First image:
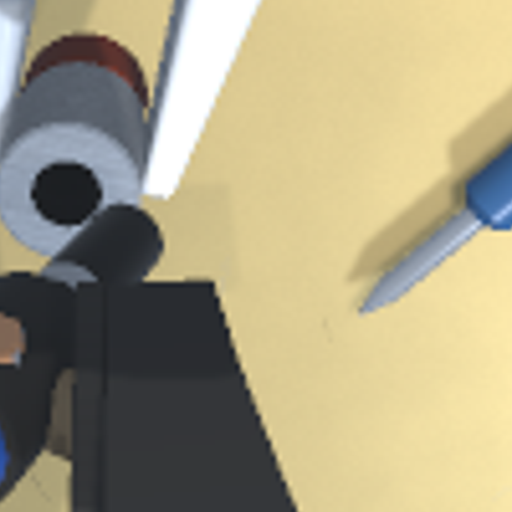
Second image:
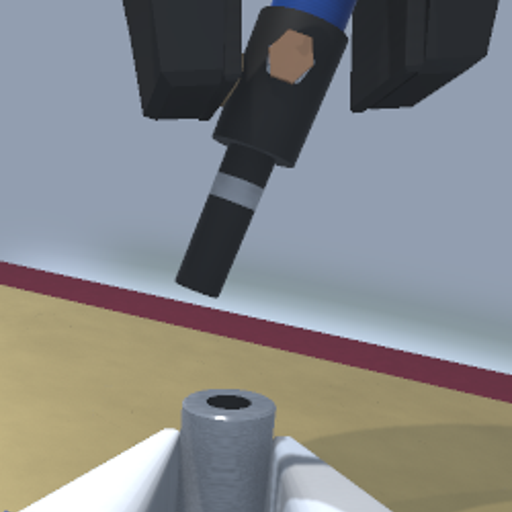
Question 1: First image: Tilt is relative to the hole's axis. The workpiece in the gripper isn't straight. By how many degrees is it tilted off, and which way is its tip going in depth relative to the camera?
6.0°, tip toward the camera

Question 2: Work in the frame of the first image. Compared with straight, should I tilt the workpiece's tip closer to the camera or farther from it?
Farther from the camera.

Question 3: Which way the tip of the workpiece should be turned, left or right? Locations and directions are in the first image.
It should be turned to the left.

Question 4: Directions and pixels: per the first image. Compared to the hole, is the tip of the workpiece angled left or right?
Right.

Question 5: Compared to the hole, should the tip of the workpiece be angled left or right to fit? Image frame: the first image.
Left.

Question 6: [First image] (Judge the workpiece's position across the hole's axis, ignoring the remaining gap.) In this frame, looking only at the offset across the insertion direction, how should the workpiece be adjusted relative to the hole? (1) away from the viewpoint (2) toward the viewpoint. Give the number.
1

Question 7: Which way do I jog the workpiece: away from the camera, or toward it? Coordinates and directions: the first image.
away

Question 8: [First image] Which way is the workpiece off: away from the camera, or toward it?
toward

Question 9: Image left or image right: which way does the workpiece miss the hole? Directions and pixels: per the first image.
Image right

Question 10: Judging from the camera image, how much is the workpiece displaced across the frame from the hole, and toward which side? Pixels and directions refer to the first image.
6 mm toward the right

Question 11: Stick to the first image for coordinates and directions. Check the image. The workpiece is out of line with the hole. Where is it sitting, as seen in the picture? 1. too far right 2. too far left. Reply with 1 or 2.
1
